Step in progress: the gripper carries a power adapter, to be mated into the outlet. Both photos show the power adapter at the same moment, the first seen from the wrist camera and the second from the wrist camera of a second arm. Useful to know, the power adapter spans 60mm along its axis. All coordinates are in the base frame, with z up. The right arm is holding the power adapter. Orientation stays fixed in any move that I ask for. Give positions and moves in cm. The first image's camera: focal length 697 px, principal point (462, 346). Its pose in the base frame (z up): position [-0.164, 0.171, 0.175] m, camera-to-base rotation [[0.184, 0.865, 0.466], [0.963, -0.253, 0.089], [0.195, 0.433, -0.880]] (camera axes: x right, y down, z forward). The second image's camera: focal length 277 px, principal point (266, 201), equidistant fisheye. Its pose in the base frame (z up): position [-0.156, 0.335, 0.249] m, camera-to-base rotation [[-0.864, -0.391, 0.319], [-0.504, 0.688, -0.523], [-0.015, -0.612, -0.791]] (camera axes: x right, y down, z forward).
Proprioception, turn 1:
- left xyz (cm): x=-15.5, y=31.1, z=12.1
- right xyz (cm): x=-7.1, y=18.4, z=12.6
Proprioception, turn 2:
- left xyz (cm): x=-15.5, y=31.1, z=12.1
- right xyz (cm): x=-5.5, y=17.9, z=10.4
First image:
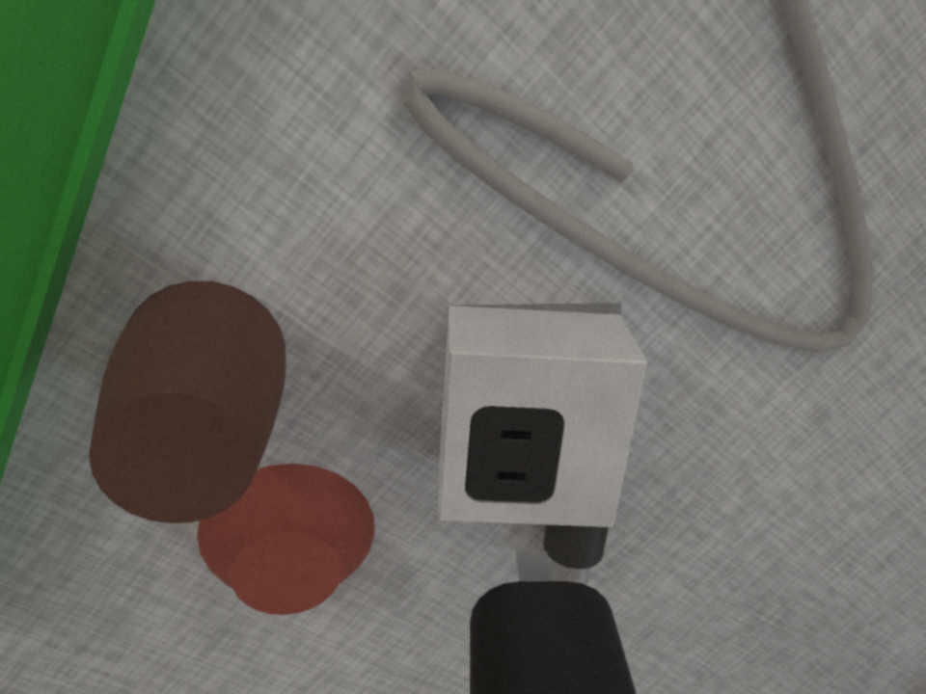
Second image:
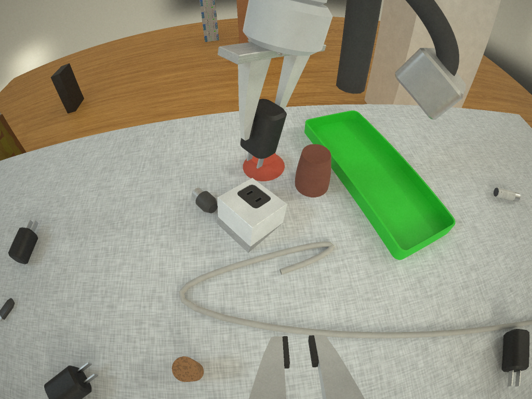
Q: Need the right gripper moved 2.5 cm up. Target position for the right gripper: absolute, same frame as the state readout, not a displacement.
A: x=-5.5, y=17.9, z=12.9

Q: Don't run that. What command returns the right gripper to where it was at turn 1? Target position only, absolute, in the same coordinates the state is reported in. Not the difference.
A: x=-7.1, y=18.4, z=12.6

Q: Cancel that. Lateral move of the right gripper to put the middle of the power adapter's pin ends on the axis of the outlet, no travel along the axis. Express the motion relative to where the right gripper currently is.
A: x=-0.4, y=0.1, z=0.0
